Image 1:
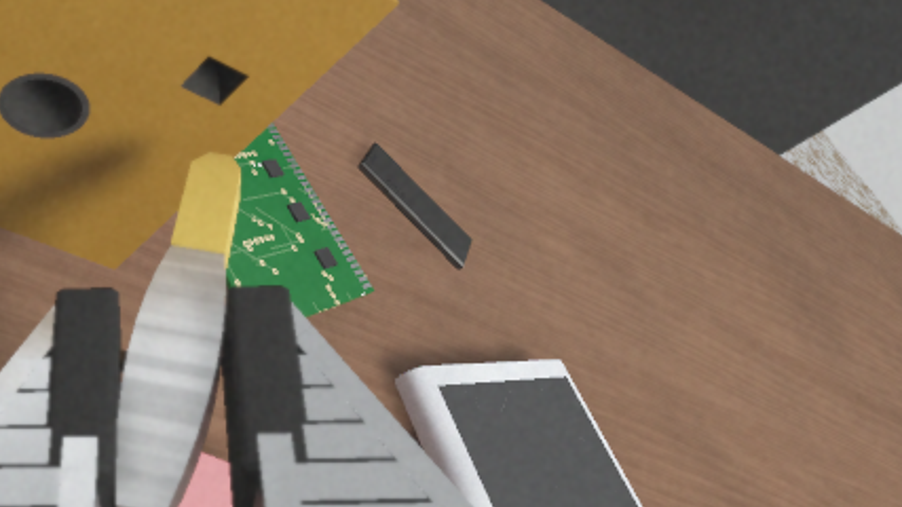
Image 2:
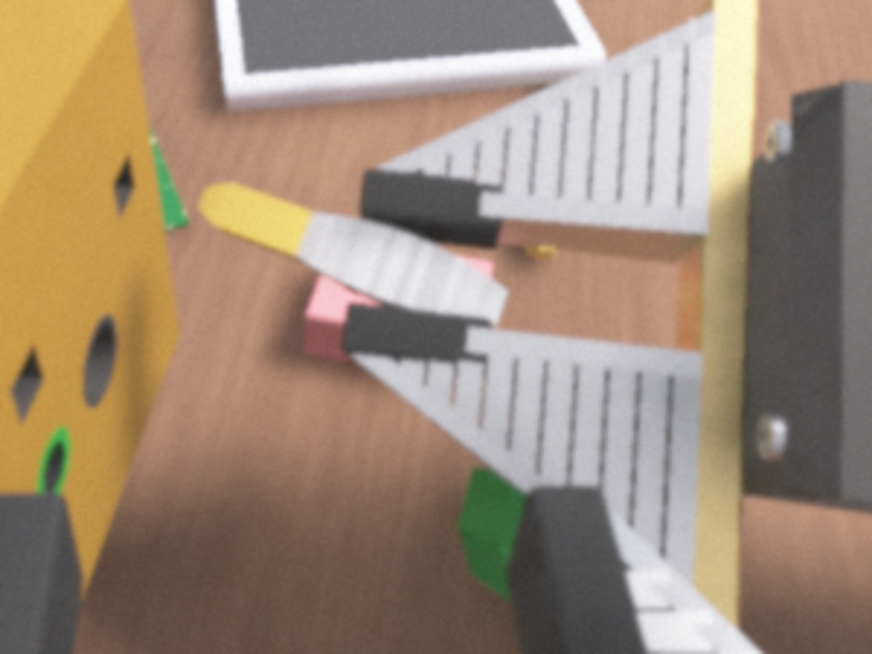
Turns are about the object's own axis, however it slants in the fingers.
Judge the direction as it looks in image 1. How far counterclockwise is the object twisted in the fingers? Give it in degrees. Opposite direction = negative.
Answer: 2

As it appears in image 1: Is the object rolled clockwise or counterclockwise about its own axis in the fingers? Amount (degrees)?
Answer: counterclockwise, 2°
